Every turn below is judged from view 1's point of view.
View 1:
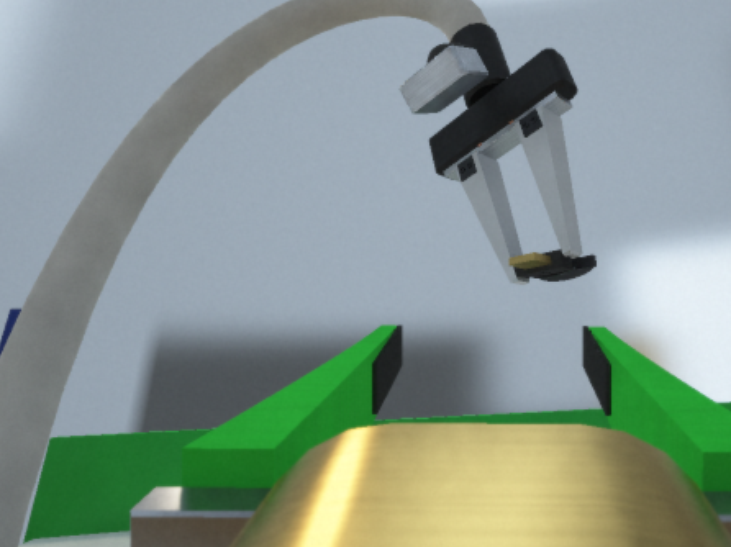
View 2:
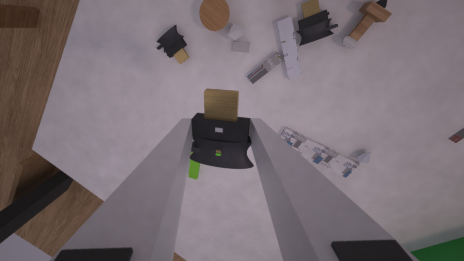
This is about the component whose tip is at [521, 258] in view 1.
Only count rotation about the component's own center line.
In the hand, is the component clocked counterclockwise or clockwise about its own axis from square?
Clockwise
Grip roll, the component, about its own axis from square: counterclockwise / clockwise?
Clockwise
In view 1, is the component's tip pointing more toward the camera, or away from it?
Toward
